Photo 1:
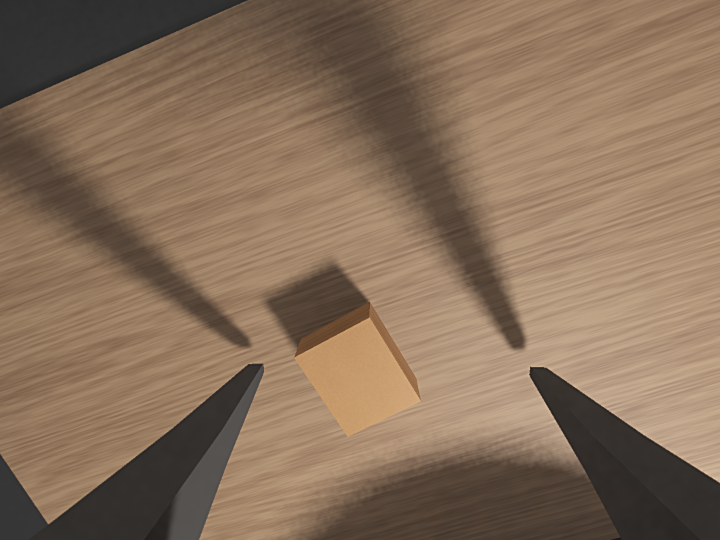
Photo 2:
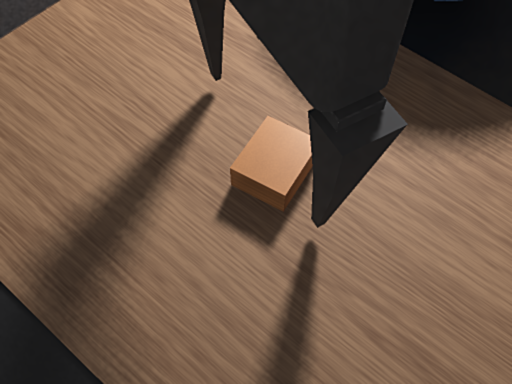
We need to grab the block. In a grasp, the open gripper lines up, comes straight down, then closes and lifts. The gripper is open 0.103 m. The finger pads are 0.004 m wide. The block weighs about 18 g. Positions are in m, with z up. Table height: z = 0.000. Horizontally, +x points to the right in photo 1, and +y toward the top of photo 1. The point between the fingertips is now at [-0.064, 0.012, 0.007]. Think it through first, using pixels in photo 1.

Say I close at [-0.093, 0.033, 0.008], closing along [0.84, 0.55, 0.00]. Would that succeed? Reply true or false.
Open fingertips: [211, 384] and [436, 246]
Their height above the table: 0.008 m
Way in: clear.
Between the pads: nothing. They close 0.003 m to the side of it.
Answer: false
